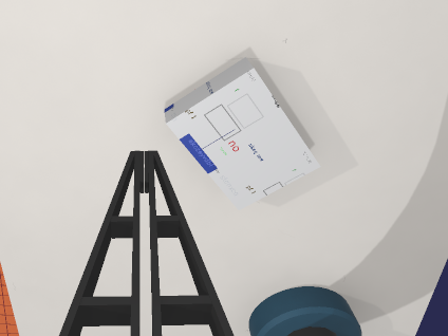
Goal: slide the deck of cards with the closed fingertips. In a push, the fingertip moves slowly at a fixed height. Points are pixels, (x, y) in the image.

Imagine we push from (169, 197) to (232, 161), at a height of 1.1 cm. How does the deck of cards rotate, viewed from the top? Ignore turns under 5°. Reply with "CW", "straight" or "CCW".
CCW
